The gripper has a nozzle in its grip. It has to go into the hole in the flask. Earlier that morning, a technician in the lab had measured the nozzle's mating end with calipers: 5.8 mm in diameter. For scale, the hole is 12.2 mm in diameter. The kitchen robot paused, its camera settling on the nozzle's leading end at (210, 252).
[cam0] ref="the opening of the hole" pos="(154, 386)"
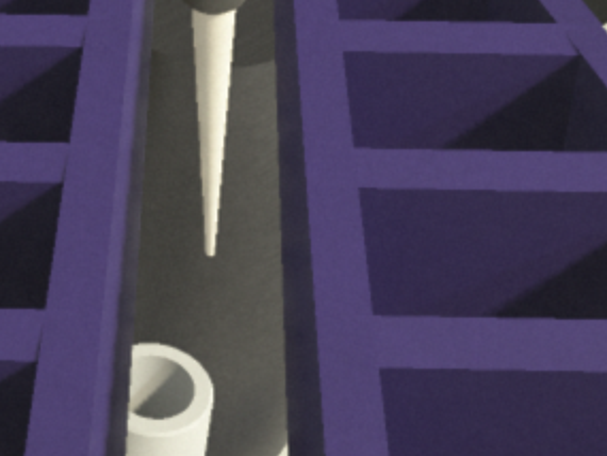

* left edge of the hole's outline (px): (113, 379)
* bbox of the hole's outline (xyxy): [112, 355, 195, 419]
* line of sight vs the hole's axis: 47 degrees
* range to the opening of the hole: 23.4 cm
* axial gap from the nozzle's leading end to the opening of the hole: 20.3 mm
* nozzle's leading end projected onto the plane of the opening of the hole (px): (193, 365)
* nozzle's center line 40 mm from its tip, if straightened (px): (244, 11)

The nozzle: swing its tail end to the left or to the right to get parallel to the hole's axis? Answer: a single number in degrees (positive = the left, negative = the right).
-5

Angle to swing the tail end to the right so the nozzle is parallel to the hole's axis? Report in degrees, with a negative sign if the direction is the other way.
+5

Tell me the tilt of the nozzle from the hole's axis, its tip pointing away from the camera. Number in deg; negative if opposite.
+12

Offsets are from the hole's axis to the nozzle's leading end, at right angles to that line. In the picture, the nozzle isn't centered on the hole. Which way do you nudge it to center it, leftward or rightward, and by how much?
Leftward, 5.4 mm

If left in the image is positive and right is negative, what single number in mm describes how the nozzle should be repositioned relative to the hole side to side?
+5.4 mm

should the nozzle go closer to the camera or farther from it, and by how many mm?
closer to the camera, 5.3 mm

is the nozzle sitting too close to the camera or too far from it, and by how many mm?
too far from the camera, 5.3 mm
